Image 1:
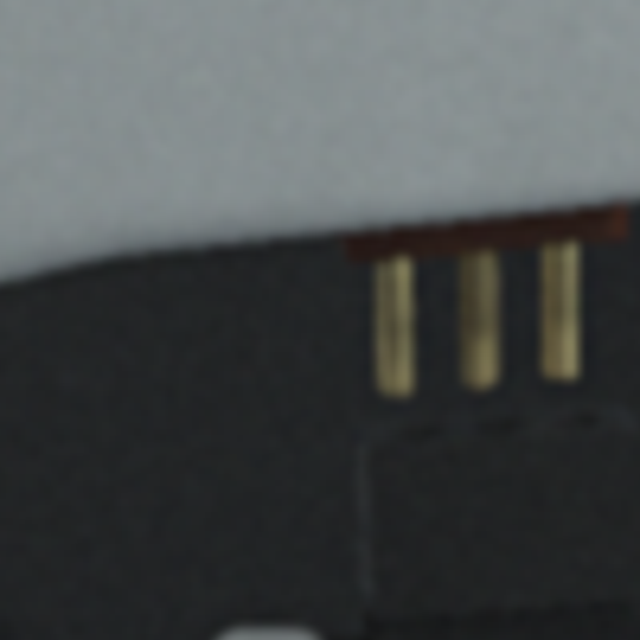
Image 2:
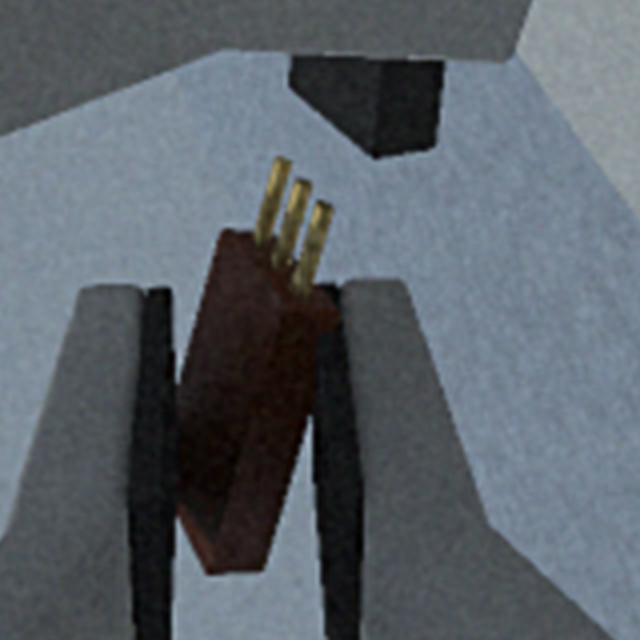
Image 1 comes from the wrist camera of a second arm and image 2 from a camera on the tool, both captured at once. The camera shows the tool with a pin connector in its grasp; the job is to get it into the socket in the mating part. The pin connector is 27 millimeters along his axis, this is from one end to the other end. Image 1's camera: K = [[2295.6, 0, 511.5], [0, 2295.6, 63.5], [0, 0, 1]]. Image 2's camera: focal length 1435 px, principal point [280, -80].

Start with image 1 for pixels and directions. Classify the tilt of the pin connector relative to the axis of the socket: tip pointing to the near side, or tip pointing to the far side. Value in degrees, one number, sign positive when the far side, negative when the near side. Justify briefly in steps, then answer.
If it were straight, the pin connector would be seen about 77° from end-on
It's seen about 65° from end-on
Its rear end leans 77 - 65 = 12° to the near side, so its tip points to the far side
Answer: 12

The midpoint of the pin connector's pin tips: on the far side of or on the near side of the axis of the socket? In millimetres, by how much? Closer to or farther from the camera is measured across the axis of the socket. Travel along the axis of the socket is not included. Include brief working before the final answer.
Image 1: tip at [479, 379], socket at [498, 425]
Image 2: tip at [303, 182], socket at [358, 121]
Let g be the gap along the axis, d the offset away from image 1's camera, and s the offset to the right in image 1
s ≈ -0.7 mm
In image 1 it looks 1.9 mm out along the axis: 0.97 g + 0.25 d = 1.9
In image 2 it looks -3.4 mm across the axis (right is positive): 0.77 d - 0.64 s = -3.4
Solving: g = 3.2 mm, d = -5.0 mm
Answer: 5.0 mm to the near side

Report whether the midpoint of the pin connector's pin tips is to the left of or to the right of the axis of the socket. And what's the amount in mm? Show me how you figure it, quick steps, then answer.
Tip at [479, 379], socket at [498, 425]
Gap along the axis ≈ 3.3 mm
Pushed straight in, it lands at [482, 455]
Its miss has a component of 17.2 px left
Scale that way ≈ 23.31 px/mm
Offset = 17.2 / 23.31 = 0.7 mm
Answer: 0.7 mm left

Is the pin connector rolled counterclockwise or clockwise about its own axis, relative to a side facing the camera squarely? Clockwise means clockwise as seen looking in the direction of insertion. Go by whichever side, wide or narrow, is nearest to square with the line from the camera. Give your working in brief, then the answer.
Across its tip, its midline runs from [381, 389] to [575, 369]
Square to the camera, that would run from [379, 380] to [578, 377]
So it's rolled about 12° counterclockwise
Answer: counterclockwise

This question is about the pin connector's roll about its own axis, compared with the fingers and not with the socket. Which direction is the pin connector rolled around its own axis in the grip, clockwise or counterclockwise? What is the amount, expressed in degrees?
22 deg clockwise
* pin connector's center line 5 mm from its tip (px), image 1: [477, 268]
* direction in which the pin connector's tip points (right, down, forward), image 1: [0.01, 0.95, 0.30]
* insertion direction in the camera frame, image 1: [0.04, 1.00, 0.09]
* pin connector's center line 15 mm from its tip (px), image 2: [248, 374]
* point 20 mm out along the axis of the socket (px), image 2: [335, 364]
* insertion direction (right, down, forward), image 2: [0.07, -0.95, -0.29]
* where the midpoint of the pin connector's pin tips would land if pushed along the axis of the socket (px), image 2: [307, 139]

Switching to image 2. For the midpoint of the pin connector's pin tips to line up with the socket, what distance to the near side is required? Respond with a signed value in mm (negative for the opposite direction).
-3.7
